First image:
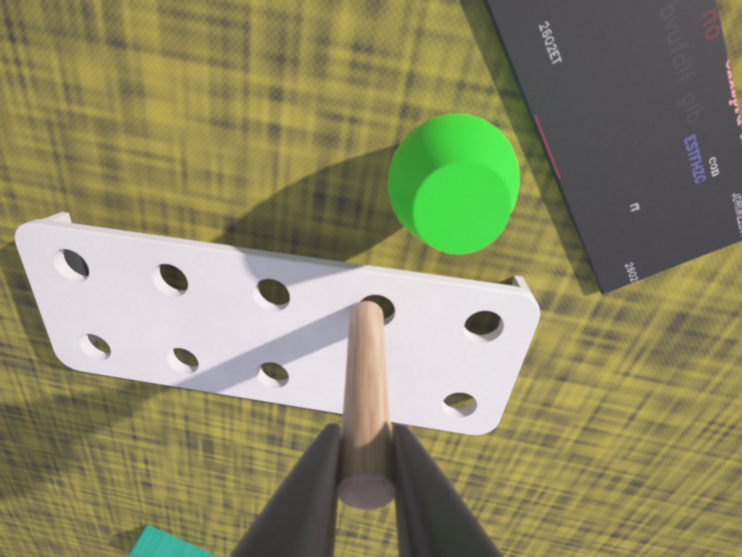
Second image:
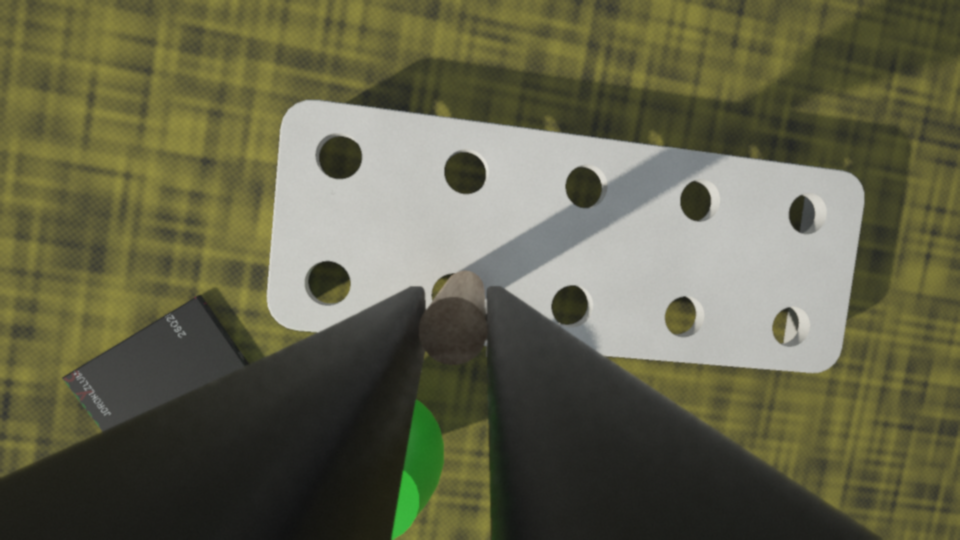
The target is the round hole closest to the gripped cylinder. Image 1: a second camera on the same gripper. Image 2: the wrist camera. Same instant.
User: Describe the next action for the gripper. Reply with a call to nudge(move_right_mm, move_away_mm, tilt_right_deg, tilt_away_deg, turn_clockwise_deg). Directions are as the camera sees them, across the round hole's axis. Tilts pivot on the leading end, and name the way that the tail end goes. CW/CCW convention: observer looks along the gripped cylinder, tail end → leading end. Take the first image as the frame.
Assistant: nudge(3.3, -2.1, -6, 1, 0)
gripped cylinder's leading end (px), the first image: (366, 315)
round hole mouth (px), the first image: (376, 311)
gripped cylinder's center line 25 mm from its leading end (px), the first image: (366, 361)
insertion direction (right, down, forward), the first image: [0.11, -0.46, 0.88]
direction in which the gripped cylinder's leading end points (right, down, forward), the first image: [0.01, -0.47, 0.88]
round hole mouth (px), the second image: (453, 295)
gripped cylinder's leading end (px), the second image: (464, 289)
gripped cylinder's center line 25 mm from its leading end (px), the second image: (461, 300)
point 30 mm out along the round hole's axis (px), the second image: (459, 309)
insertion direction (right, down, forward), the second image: [-0.10, -0.07, 0.99]
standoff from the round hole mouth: 0.8 mm
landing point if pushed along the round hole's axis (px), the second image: (464, 289)
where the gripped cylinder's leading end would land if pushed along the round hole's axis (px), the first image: (366, 314)
